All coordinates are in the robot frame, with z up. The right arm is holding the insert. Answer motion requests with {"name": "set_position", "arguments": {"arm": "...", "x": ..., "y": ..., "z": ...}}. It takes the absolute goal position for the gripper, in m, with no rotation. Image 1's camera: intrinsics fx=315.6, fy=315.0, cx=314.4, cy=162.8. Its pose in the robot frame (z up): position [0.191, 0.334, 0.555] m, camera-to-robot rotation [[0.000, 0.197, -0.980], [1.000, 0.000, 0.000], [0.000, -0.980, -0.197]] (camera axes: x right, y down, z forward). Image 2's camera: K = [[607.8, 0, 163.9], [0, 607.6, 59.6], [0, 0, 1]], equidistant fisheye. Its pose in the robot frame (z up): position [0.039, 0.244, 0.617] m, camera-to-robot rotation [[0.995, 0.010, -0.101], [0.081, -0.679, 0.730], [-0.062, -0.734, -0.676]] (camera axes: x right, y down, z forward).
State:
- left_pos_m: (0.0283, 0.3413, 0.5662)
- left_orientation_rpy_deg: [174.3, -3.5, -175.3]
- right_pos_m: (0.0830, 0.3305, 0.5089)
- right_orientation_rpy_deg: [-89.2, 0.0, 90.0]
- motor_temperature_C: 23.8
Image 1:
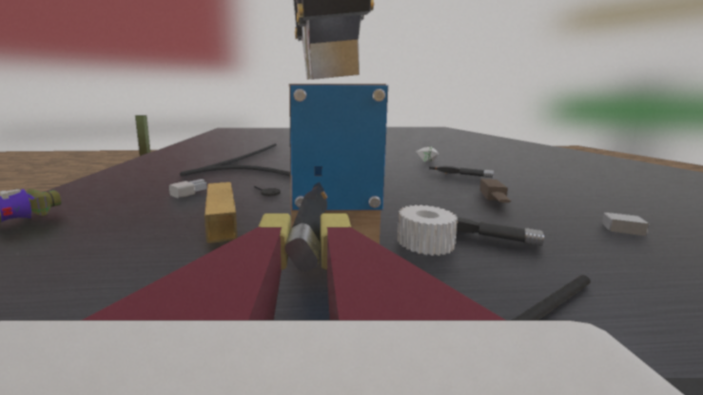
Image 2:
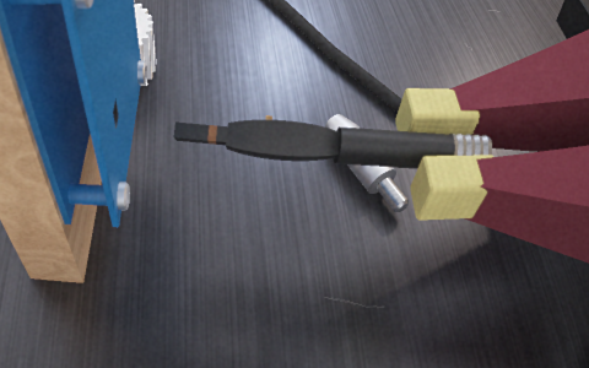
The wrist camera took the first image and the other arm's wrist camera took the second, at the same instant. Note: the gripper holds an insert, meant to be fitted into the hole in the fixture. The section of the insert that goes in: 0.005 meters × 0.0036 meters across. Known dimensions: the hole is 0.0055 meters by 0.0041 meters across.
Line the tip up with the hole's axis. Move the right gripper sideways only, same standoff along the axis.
{"name": "set_position", "arguments": {"arm": "right", "x": 0.0830, "y": 0.3302, "z": 0.5148}}
